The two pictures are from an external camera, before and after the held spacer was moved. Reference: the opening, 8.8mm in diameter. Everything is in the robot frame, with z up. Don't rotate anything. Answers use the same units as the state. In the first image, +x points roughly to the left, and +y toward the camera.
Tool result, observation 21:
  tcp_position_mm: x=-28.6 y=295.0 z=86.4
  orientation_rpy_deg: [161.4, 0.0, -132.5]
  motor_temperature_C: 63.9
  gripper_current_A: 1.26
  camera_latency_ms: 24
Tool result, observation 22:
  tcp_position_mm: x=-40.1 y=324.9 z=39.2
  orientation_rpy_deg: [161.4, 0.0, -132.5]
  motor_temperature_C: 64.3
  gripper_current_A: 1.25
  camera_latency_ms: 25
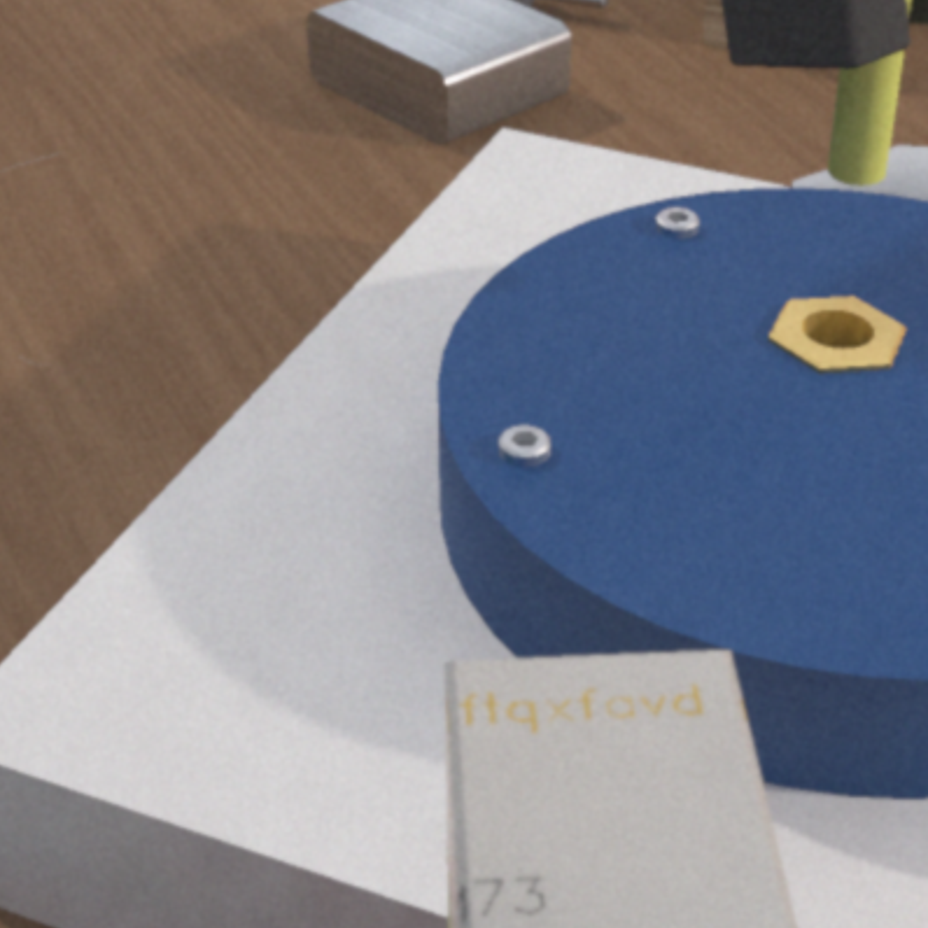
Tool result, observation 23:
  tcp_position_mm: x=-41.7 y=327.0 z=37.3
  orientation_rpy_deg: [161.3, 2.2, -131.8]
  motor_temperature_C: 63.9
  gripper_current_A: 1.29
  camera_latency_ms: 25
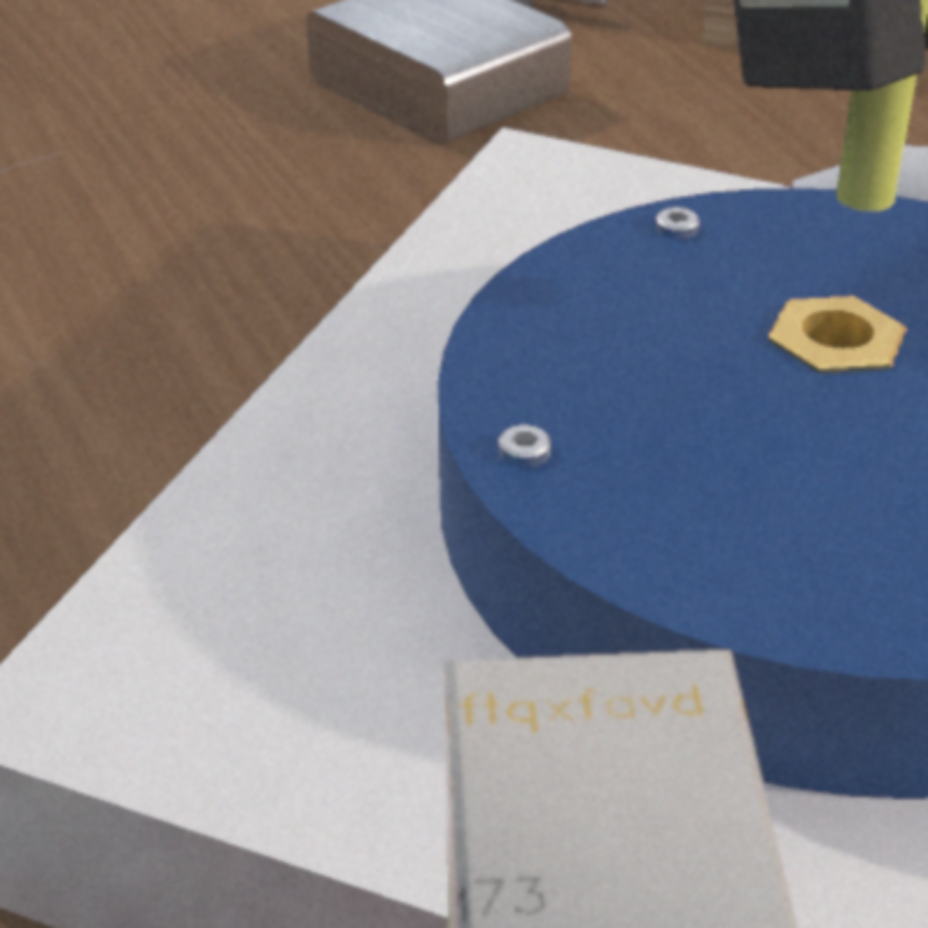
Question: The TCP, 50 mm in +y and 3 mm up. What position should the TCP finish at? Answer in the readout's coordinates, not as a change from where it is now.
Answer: x=-41.7 y=377.0 z=40.3

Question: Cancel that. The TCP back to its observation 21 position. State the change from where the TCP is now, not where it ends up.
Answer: x=13.1 y=-32.0 z=49.1
